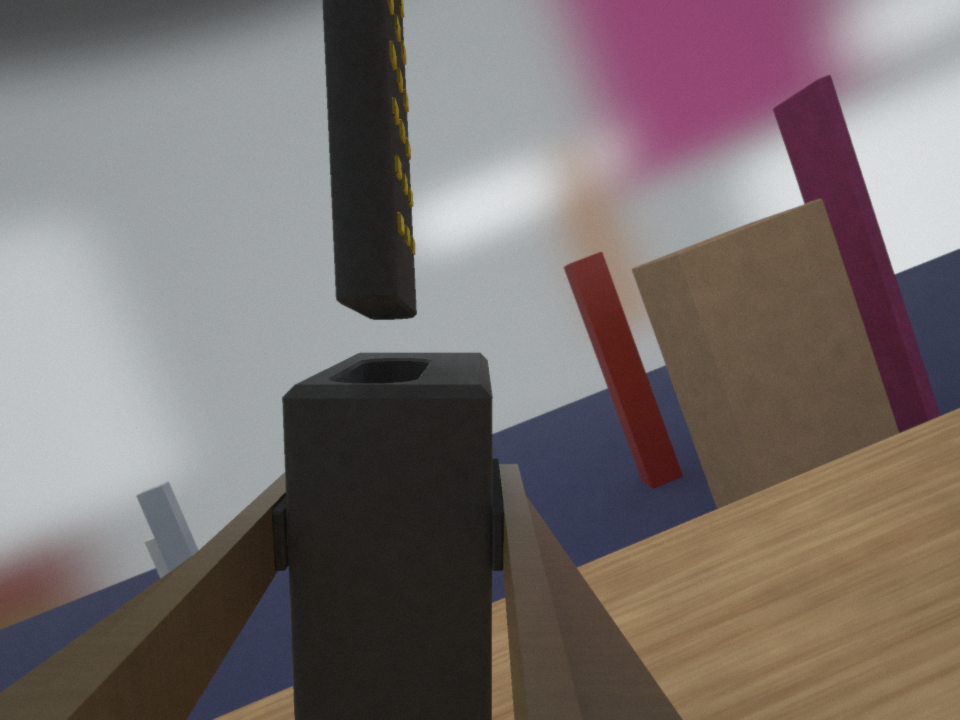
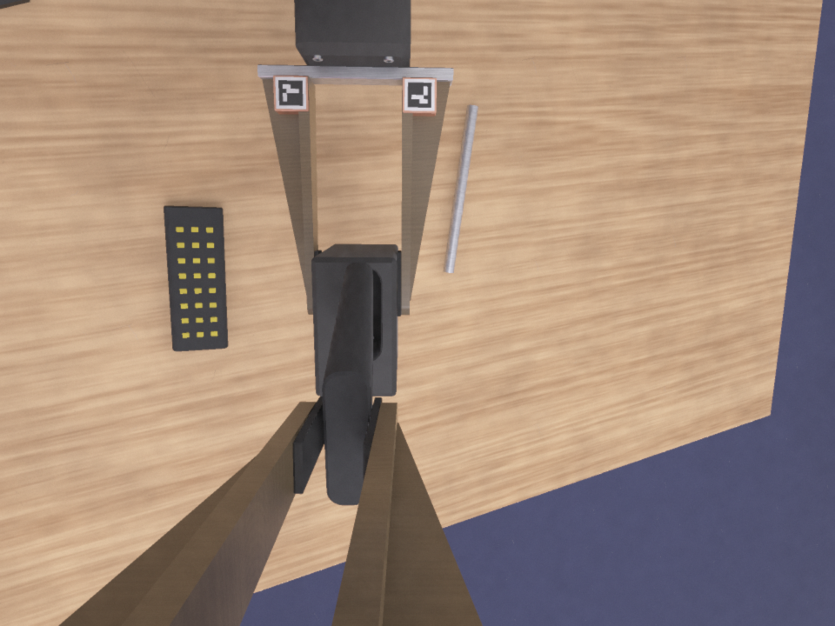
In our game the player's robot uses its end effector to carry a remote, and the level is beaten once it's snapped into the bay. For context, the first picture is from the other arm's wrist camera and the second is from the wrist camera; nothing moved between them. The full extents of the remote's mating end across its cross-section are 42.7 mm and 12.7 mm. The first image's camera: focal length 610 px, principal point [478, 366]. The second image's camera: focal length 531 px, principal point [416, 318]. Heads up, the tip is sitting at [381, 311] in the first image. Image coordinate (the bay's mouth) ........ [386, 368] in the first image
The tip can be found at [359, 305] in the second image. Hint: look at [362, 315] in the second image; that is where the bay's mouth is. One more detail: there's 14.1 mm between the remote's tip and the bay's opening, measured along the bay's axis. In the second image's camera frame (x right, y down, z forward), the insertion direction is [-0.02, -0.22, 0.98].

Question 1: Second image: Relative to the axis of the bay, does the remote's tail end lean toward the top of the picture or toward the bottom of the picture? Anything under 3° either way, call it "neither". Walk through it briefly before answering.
Tip at [359, 305]
50 mm back along its center line: [356, 347]
If it were straight, that would be at [349, 331]
The difference has a component of 17.2 px toward the bottom of the picture
At about 2.52 px/mm, that's 17.2 / 2.52 = 6.8 mm
Its tail end leans asin(6.8 / 50) = 8° that way, so its tip points toward the top of the picture
Final answer: down
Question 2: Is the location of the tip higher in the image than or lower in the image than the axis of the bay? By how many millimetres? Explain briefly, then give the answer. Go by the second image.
Tip at [359, 305], bay at [362, 315]
Gap along the axis ≈ 14.1 mm
Pushed straight in, it lands at [362, 300]
Its miss has a component of 15.3 px toward the top of the picture
Scale that way ≈ 1.96 px/mm
Offset = 15.3 / 1.96 = 7.8 mm
Final answer: higher, 7.8 mm
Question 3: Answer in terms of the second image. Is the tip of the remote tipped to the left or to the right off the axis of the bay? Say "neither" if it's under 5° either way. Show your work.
Tip at [359, 305]
50 mm back along its center line: [356, 347]
If it were straight, that would be at [349, 331]
The difference has a component of 6.3 px to the right
At about 2.62 px/mm, that's 6.3 / 2.62 = 2.4 mm
Its tail end leans asin(2.4 / 50) = 3° that way, so its tip points to the left
Final answer: neither
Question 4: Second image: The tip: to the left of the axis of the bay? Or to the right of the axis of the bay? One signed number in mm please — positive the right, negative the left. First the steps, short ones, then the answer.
Tip at [359, 305], bay at [362, 315]
Gap along the axis ≈ 14.1 mm
Pushed straight in, it lands at [362, 300]
Its miss has a component of 0.5 px to the left
Scale that way ≈ 2.0 px/mm
Offset = 0.5 / 2.0 = 0.2 mm
Final answer: -0.2
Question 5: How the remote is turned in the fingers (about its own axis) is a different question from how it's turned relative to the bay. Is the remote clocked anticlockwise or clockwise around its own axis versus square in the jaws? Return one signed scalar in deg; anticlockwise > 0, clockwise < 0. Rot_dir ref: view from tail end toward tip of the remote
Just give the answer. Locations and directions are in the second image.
0
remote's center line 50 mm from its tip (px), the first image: [371, 94]
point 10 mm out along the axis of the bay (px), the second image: [361, 319]
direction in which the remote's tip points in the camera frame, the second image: [-0.07, -0.35, 0.93]
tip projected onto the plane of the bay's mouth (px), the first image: [382, 372]
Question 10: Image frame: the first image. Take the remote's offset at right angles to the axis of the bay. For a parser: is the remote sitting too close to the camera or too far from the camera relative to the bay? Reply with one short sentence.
It is too close to the camera.
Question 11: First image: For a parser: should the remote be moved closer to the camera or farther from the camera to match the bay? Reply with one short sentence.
It should be moved farther from the camera.
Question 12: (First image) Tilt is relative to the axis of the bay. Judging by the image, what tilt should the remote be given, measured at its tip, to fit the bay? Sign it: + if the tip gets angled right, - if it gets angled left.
-2°
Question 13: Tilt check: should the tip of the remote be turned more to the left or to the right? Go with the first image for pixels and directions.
left
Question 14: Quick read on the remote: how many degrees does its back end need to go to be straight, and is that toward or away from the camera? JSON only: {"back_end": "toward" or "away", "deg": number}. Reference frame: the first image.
{"back_end": "toward", "deg": 8}
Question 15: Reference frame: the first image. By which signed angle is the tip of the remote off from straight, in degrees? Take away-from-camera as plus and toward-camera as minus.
-8°
